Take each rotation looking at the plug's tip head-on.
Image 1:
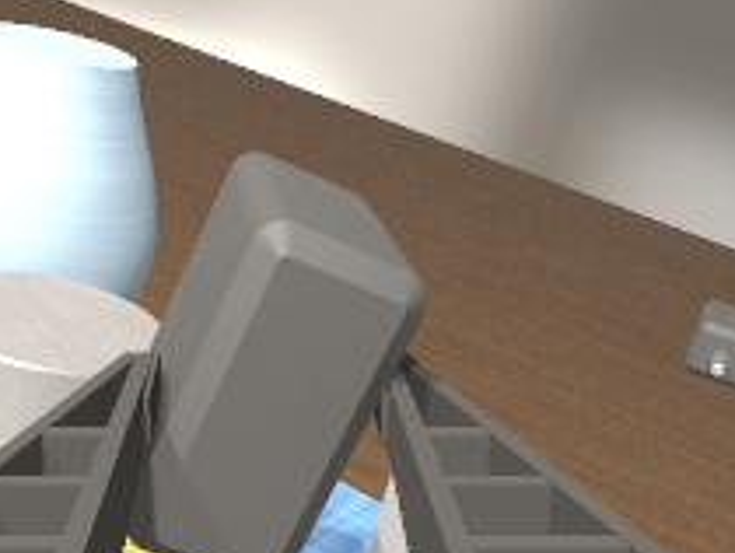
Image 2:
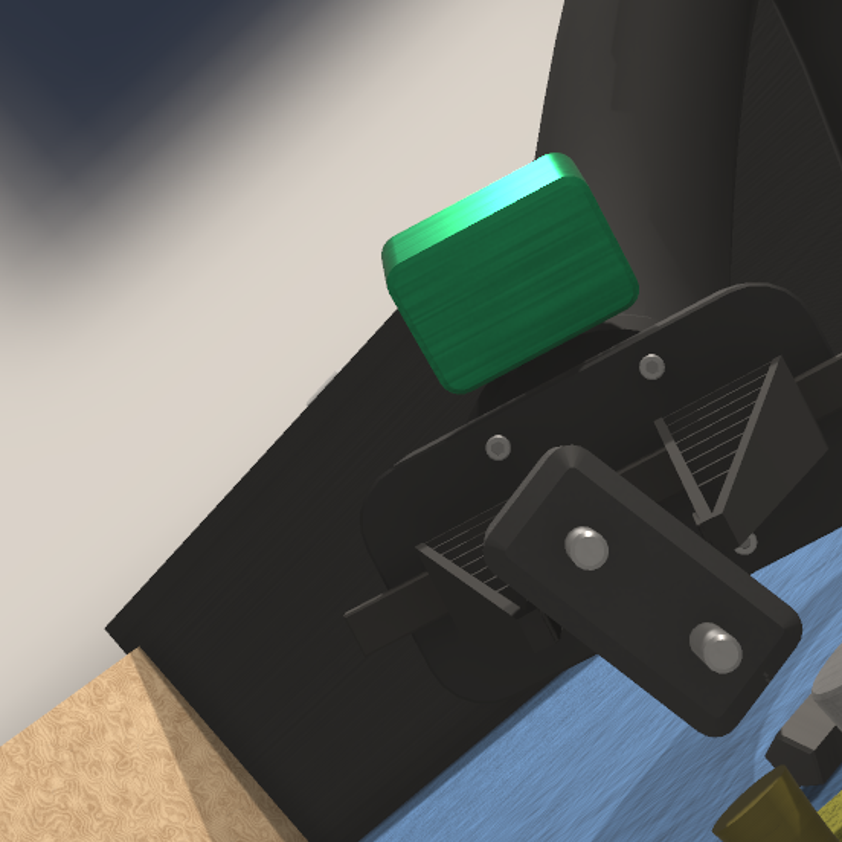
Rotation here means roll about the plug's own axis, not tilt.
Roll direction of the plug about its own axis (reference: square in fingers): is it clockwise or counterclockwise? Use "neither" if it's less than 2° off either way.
counterclockwise
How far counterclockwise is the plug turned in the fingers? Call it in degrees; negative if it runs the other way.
25
